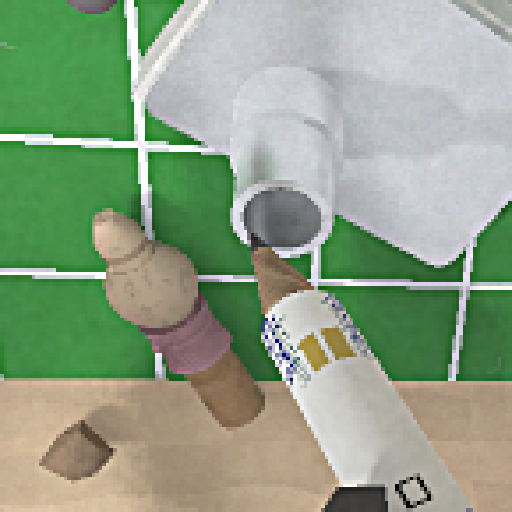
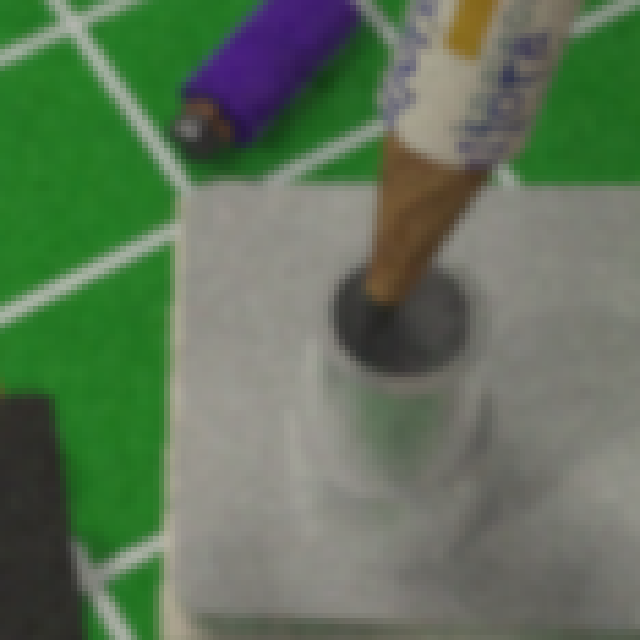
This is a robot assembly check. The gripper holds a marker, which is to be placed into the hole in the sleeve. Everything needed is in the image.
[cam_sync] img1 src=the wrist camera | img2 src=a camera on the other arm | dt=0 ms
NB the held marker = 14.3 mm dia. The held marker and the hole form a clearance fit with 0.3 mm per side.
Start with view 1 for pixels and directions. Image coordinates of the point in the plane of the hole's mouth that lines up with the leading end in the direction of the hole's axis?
(252, 226)
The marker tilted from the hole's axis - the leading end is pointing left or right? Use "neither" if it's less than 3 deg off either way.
Left
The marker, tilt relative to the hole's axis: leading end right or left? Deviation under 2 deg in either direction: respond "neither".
Left
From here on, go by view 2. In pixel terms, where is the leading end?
(368, 341)
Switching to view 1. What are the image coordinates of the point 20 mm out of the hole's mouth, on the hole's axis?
(278, 284)
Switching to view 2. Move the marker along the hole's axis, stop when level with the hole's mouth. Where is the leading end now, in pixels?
(367, 355)
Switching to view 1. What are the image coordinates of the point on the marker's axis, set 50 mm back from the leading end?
(341, 388)
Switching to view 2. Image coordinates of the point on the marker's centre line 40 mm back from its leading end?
(480, 42)
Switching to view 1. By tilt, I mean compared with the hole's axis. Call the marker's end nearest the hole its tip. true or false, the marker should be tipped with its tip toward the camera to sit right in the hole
true
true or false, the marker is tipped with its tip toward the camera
false
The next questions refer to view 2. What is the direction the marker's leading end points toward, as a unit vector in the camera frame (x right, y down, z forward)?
[-0.16, 0.77, 0.61]
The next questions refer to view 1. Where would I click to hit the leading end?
(251, 235)
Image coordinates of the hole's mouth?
(282, 219)
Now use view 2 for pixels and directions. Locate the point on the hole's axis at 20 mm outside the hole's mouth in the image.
(410, 214)
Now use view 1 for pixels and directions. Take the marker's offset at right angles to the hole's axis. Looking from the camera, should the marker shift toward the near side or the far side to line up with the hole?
Near side
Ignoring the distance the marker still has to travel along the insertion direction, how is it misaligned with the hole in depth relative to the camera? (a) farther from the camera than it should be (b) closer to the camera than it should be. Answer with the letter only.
a
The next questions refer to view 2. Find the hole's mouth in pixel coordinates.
(401, 315)
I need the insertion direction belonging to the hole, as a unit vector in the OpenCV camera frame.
[0.09, 0.60, 0.79]
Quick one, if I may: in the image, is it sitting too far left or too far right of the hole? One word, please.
left
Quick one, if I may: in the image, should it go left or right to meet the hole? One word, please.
right
